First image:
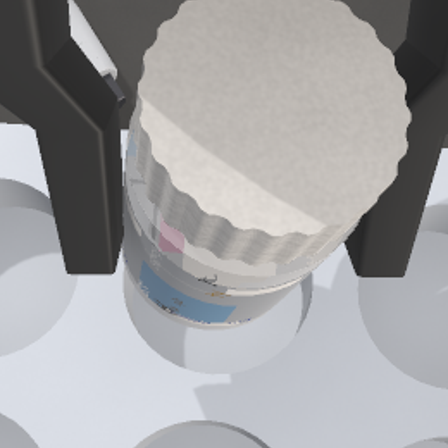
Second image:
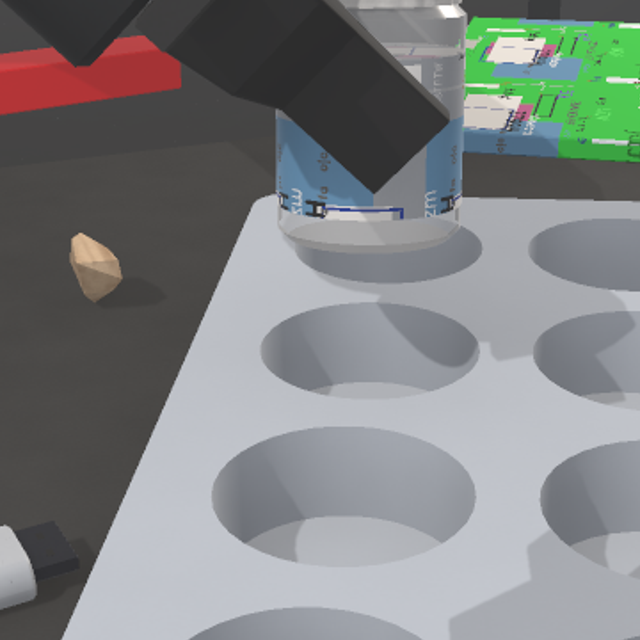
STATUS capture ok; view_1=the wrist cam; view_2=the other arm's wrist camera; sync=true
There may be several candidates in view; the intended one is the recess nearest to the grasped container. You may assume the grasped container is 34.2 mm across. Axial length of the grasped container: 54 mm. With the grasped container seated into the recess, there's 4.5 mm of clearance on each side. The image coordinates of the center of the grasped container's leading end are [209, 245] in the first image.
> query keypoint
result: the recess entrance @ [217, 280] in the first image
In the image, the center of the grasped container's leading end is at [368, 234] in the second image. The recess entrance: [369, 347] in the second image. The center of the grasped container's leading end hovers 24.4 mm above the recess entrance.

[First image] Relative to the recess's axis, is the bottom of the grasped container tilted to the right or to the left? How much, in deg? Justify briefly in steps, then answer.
Bottom at [209, 245]
50 mm back along its center line: [269, 120]
If it were straight, that would be at [206, 116]
The difference has a component of 63.3 px to the right
At about 8.21 px/mm, that's 63.3 / 8.21 = 7.7 mm
Its back end leans asin(7.7 / 50) = 9° that way, so its bottom points to the left
So: left, 9°
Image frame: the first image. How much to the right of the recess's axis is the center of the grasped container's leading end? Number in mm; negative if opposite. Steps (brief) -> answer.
Bottom at [209, 245], recess at [217, 280]
Gap along the axis ≈ 24.4 mm
Pushed straight in, it lands at [210, 278]
Its miss has a component of 7.1 px to the left
Scale that way ≈ 4.39 px/mm
Offset = 7.1 / 4.39 = 1.6 mm
So: -1.6
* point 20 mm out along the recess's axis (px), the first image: [218, 253]
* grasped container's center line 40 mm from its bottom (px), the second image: [370, 15]
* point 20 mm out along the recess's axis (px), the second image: [369, 253]
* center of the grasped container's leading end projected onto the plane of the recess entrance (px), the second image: [367, 351]
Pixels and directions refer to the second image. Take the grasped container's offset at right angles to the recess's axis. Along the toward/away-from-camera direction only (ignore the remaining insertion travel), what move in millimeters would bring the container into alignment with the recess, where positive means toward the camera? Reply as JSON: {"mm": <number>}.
{"mm": -1.6}
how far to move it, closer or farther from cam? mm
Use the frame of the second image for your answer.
farther, 1.6 mm
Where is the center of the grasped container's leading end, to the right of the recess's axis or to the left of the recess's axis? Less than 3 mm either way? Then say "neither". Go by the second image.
neither
